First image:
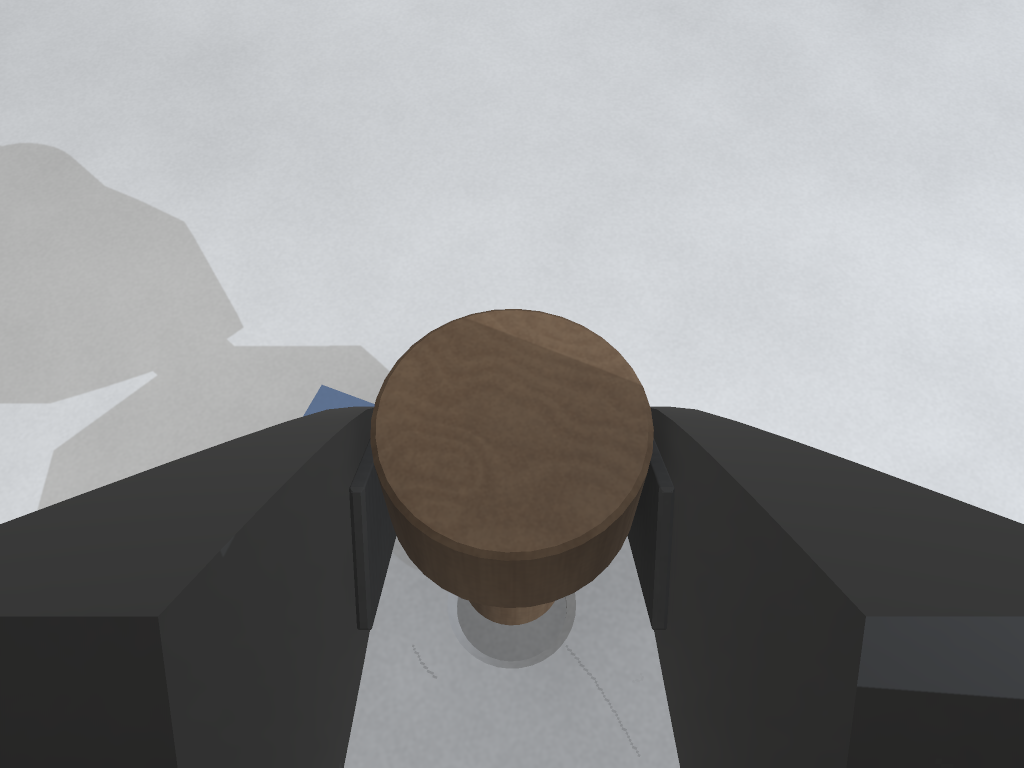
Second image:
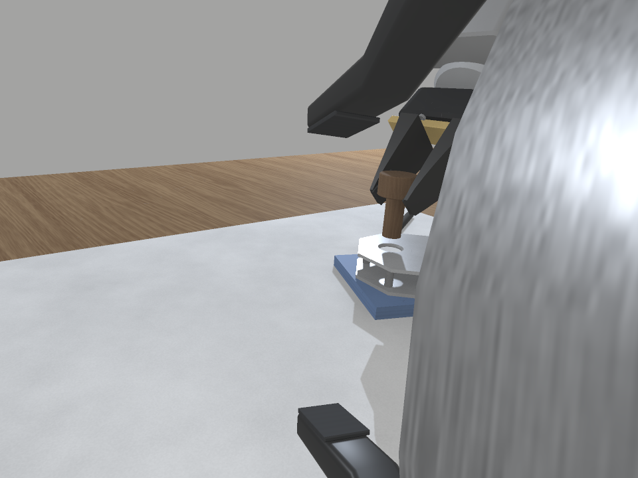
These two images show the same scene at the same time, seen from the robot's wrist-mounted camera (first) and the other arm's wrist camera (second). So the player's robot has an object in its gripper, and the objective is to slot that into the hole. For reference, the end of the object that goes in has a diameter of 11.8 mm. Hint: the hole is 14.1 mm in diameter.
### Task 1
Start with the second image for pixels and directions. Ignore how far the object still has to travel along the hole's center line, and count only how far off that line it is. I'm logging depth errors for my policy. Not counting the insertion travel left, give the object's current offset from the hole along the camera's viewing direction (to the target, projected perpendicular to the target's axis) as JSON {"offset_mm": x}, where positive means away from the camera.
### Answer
{"offset_mm": -1}
